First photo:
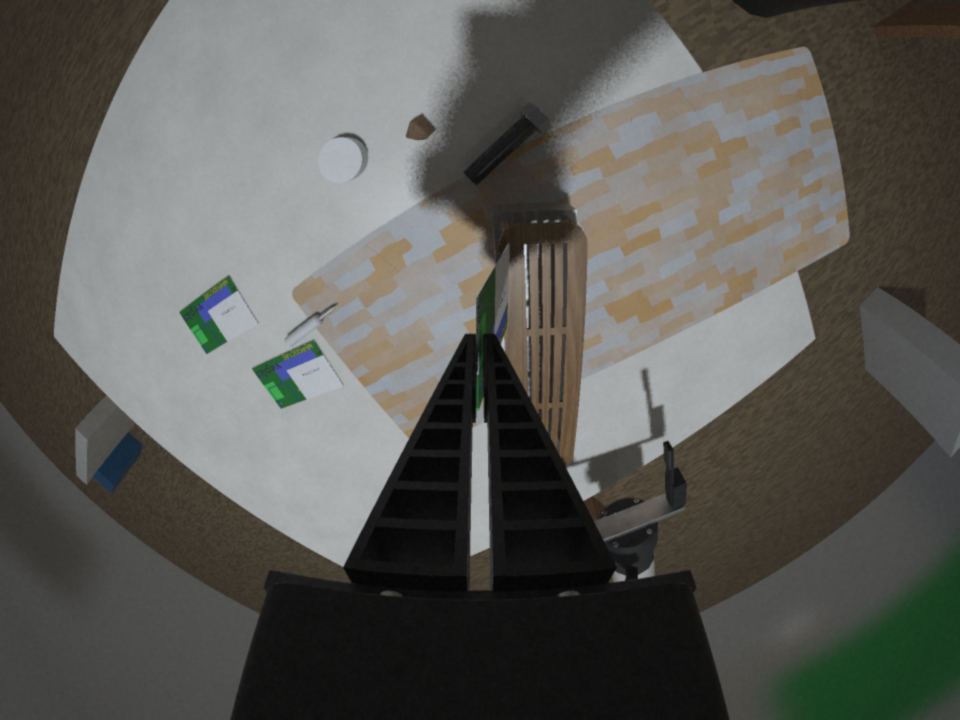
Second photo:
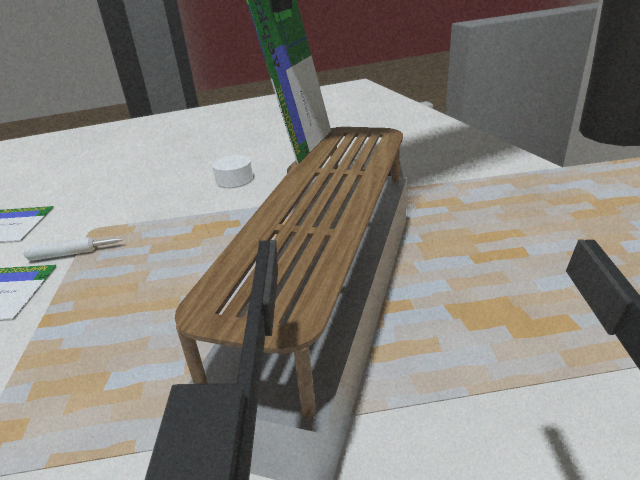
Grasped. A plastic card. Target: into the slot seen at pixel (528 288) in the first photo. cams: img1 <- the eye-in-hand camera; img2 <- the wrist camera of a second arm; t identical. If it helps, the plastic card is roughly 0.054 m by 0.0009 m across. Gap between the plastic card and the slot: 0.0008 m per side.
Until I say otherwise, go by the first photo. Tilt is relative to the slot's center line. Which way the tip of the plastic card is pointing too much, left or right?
It points too much to the right.
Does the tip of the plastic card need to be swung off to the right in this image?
No.
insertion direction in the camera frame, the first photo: [0.00, -0.52, 0.85]
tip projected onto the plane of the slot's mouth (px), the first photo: (507, 286)
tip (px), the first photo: (507, 286)
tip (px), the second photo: (315, 146)
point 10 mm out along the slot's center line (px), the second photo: (333, 133)
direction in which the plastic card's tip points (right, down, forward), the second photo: [0.26, 0.85, 0.45]
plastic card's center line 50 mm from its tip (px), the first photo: (493, 322)
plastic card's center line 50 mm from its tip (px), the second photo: (291, 61)
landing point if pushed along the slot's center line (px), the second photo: (315, 147)
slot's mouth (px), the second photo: (334, 149)
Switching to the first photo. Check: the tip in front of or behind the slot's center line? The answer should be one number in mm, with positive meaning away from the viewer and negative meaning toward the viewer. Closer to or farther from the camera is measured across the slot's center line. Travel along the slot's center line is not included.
-5
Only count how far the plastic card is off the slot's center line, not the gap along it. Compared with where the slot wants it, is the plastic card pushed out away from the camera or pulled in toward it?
Pulled in
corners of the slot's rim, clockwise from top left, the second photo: (343, 133), (347, 133), (322, 168), (318, 168)
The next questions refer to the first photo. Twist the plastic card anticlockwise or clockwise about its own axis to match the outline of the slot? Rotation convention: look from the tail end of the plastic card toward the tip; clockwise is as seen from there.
anticlockwise
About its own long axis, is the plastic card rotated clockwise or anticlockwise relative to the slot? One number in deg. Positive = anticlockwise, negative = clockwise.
-4
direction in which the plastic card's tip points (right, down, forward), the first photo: [0.21, -0.52, 0.83]
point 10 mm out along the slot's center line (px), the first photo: (529, 294)
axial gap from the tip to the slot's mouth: 0 mm
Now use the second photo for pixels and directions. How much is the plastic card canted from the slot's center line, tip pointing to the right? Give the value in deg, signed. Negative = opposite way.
11
